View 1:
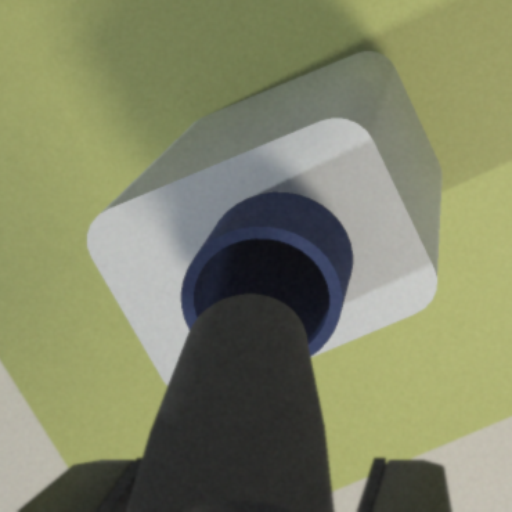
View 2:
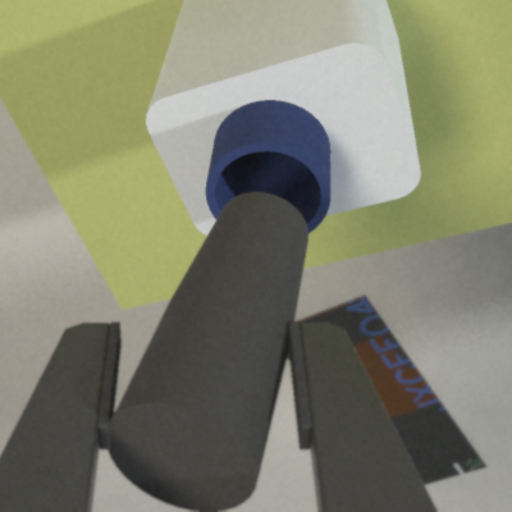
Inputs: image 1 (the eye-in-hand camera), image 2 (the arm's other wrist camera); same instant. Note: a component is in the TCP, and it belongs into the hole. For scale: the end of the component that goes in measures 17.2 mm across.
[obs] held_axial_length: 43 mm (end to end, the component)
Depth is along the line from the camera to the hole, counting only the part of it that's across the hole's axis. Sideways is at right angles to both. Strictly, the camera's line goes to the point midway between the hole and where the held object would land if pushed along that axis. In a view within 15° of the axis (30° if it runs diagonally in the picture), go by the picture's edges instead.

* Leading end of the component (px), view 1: (246, 348)
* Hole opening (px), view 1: (262, 300)
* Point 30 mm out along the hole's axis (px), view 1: (203, 429)
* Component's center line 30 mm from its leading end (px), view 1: (233, 500)
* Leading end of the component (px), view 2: (263, 229)
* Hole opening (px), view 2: (267, 195)
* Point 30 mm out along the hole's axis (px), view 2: (256, 325)
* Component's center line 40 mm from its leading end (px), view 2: (188, 437)
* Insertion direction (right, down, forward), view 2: [0.11, -0.53, 0.84]
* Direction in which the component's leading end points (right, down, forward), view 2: [0.27, -0.51, 0.81]
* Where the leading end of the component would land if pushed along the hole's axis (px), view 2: (267, 189)
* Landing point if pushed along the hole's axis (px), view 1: (264, 309)

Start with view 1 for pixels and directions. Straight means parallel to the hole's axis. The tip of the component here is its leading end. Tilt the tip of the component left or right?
Right

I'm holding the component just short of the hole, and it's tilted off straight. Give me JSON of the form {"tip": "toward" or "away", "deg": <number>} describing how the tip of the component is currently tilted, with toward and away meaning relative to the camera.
{"tip": "away", "deg": 4}

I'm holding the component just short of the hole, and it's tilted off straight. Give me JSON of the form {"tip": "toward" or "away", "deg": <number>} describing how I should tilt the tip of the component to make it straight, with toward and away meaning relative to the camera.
{"tip": "toward", "deg": 4}

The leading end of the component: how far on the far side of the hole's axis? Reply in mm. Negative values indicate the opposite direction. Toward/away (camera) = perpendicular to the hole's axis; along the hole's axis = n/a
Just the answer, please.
1.1

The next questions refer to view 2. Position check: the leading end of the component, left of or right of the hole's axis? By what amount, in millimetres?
Left, 0.2 mm
